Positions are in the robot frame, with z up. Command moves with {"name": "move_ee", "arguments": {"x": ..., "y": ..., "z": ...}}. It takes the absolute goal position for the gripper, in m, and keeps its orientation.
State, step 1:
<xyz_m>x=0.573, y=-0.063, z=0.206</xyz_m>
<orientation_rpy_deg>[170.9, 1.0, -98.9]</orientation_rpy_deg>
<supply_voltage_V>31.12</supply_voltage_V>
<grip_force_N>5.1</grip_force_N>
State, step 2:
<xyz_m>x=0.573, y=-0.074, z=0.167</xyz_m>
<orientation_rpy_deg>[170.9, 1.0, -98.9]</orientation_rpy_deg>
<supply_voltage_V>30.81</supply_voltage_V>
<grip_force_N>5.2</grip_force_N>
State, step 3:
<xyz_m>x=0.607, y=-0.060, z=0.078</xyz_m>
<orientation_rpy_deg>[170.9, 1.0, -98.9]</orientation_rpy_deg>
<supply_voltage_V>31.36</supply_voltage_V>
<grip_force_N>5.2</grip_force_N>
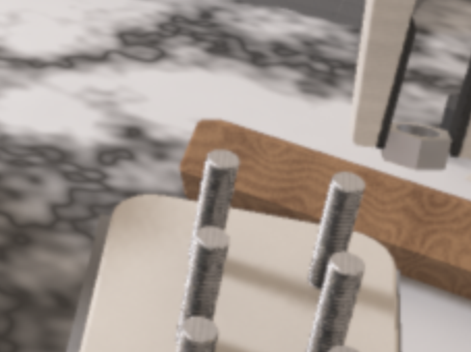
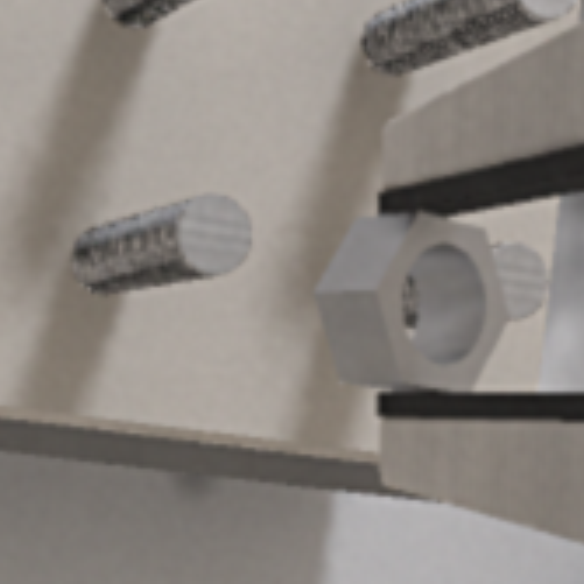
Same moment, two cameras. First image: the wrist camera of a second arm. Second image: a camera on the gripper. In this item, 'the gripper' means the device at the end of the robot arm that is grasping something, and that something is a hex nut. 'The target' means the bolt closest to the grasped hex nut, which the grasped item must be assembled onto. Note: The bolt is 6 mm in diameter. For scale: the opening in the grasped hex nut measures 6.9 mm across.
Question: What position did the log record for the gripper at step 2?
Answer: x=0.573, y=-0.074, z=0.167
